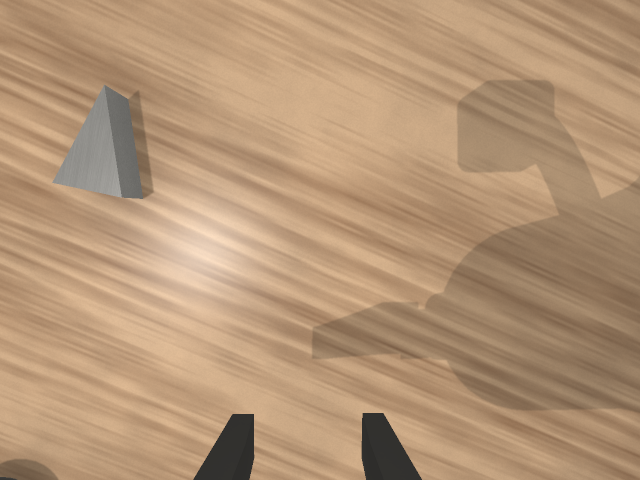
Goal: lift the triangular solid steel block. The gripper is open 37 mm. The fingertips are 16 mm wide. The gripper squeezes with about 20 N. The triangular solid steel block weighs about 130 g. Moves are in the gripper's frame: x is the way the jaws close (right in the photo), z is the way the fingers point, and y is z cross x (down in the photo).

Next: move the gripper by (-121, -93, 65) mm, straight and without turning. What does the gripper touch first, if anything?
The triangular solid steel block
